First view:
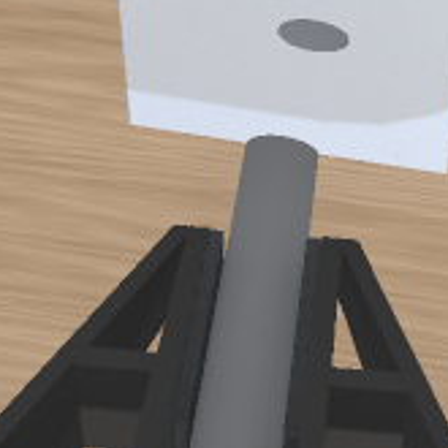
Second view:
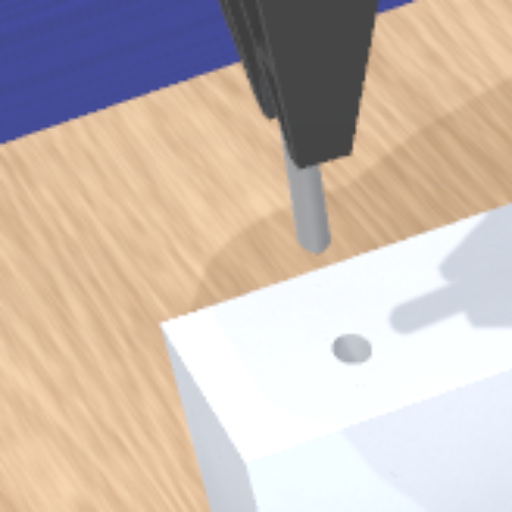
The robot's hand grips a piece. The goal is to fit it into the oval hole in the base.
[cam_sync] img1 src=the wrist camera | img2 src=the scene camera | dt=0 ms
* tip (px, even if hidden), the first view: (282, 147)
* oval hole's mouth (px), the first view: (313, 35)
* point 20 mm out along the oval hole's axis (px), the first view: (278, 153)
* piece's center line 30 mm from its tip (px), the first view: (249, 365)
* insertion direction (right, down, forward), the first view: [0.18, -0.64, 0.75]
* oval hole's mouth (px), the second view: (352, 349)
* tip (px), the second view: (314, 239)
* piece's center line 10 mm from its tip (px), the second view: (304, 176)
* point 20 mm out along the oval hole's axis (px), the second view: (320, 221)
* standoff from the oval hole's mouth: 17.8 mm
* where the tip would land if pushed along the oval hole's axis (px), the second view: (342, 352)
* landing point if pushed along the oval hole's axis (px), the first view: (313, 44)
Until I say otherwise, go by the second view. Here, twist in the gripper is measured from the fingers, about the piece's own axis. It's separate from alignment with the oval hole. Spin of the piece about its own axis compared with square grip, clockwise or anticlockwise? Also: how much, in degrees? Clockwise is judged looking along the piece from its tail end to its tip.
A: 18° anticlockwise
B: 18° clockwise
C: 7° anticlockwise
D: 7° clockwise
D
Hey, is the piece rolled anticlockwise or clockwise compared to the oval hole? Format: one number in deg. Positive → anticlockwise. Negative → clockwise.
-7
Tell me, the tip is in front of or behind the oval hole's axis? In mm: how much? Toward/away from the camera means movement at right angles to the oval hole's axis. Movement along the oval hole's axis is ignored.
in front, 0.2 mm
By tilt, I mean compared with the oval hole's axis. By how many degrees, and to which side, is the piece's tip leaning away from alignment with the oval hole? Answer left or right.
4 degrees, left
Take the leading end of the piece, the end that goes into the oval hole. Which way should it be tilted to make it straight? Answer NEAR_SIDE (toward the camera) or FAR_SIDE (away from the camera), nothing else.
NEAR_SIDE
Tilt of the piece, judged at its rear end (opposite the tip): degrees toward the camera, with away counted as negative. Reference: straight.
5°
